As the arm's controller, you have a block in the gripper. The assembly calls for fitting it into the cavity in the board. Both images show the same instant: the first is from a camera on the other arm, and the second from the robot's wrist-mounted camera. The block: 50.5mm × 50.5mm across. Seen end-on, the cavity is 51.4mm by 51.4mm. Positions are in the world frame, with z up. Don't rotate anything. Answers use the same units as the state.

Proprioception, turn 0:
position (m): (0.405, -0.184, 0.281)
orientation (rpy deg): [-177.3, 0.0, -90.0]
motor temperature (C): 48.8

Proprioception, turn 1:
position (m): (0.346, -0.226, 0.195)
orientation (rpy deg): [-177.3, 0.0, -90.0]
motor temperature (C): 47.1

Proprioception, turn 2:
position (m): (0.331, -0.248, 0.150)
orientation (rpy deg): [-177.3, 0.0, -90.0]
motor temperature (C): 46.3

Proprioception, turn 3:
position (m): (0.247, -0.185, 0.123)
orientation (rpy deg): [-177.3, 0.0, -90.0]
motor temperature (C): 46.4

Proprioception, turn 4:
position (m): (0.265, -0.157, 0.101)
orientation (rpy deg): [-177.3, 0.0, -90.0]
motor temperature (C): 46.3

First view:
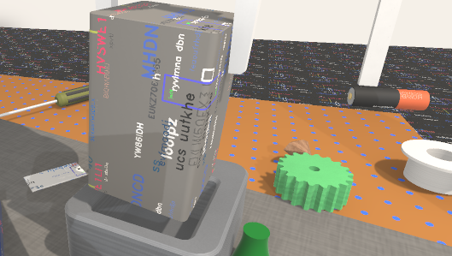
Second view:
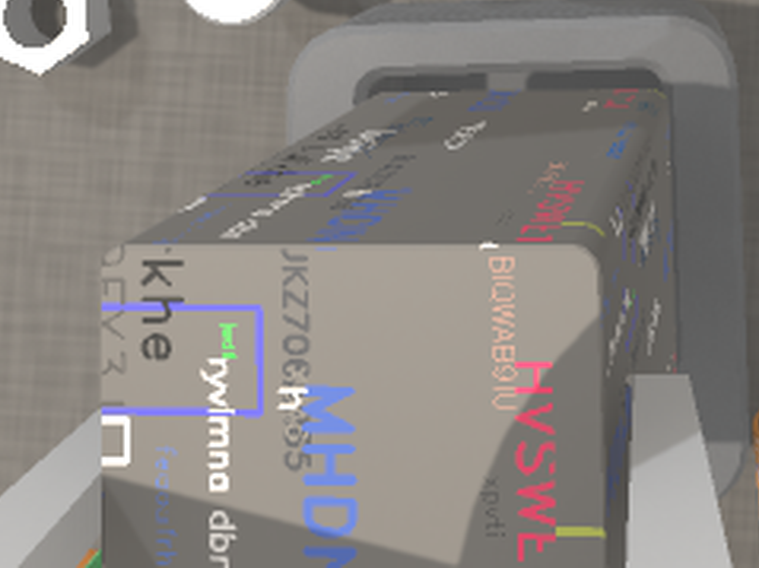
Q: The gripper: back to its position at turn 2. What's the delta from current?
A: (0.066, -0.091, 0.049)
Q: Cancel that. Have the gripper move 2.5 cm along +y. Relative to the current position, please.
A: (0.000, 0.025, 0.000)
